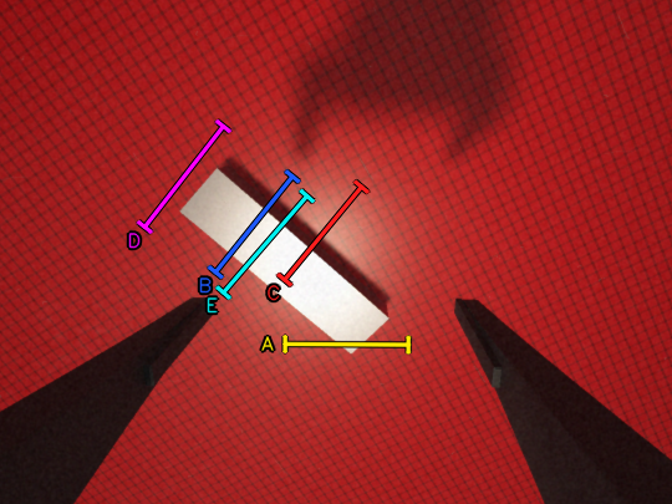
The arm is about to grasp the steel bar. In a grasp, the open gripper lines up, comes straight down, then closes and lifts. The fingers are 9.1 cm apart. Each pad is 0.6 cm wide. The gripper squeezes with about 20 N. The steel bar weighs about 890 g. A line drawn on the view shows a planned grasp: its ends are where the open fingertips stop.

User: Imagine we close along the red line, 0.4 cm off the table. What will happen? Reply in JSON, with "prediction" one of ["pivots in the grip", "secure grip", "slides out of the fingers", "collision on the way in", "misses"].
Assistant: {"prediction": "collision on the way in"}
